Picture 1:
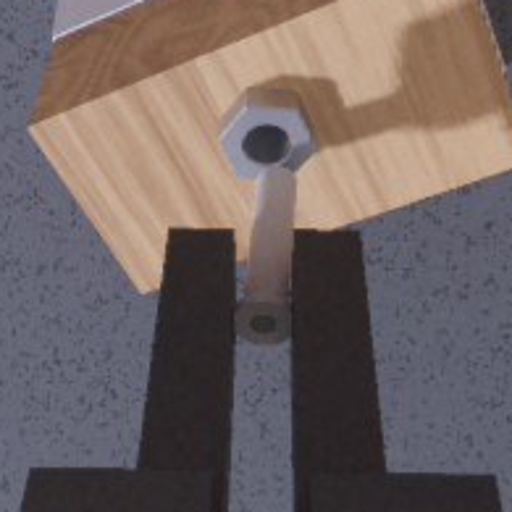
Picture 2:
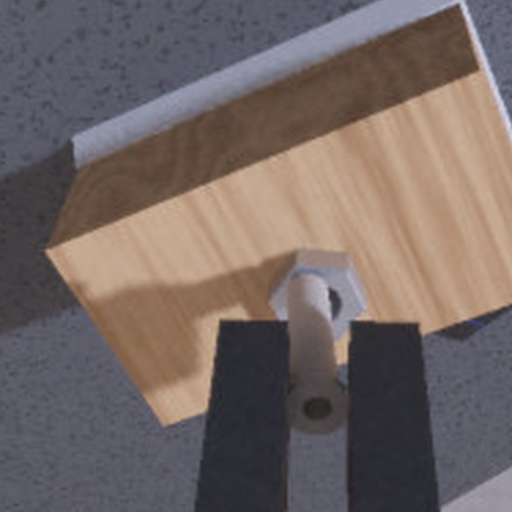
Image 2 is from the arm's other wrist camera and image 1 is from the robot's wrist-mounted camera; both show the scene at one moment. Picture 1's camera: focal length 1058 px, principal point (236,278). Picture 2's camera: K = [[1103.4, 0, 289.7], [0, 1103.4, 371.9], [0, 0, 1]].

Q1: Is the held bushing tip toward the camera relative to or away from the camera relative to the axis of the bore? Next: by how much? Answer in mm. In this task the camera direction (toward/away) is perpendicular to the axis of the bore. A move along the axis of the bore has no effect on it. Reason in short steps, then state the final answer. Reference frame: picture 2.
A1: Picture 2: tip at (306,292), bore at (317,305)
Picture 1: tip at (276,182), bore at (267,145)
Let g be the gap along the axis, d the offset away from picture 2's camera, and s the offset to the right in picture 2
s ≈ -1.8 mm
In picture 2 it looks -2.2 mm out along the axis: 0.55 g + 0.84 d + 0.01 s = -2.2
In picture 1 it looks 6.1 mm out along the axis: 0.55 g - 0.83 d - 0.01 s = 6.1
Solving: g = 3.6 mm, d = -4.9 mm
=> 4.9 mm toward
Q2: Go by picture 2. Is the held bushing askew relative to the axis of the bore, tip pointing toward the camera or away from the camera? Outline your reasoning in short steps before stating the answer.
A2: If it were straight, the held bushing would be seen about 32° from end-on
It's seen about 29° from end-on
Its tail end leans 32 - 29 = 3° toward the camera, so its tip points away from the camera
=> Away
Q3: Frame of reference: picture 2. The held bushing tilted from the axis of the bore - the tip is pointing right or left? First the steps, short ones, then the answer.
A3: Tip at (306,292)
30 mm back along its center line: (316,395)
If it were straight, that would be at (303,405)
The difference has a component of 12.3 px right
At about 7.03 px/mm, that's 12.3 / 7.03 = 1.7 mm
Its tail end leans asin(1.7 / 30) = 3° that way, so its tip points left
=> Left
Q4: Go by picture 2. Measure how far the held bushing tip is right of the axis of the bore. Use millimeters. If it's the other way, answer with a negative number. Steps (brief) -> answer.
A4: Tip at (306,292), bore at (317,305)
Gap along the axis ≈ 3.6 mm
Pushed straight in, it lands at (307,280)
Its miss has a component of 10.5 px left
Scale that way ≈ 5.94 px/mm
Offset = 10.5 / 5.94 = 1.8 mm
=> -1.8
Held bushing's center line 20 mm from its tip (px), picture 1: (269,263)
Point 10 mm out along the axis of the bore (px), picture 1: (266,180)
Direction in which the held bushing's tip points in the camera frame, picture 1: [0.09, -0.69, 0.72]
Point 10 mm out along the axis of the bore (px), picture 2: (316,339)
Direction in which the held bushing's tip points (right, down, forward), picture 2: [-0.03, -0.55, 0.84]
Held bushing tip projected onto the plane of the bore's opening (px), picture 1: (276,170)
